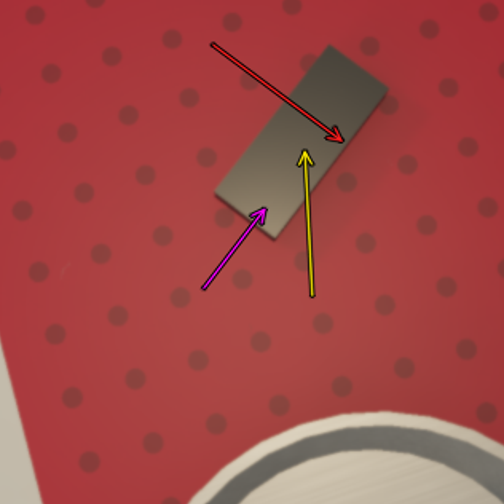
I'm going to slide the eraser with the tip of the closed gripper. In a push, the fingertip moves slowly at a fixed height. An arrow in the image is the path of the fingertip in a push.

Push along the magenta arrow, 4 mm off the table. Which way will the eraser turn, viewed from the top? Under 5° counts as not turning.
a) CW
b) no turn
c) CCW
b
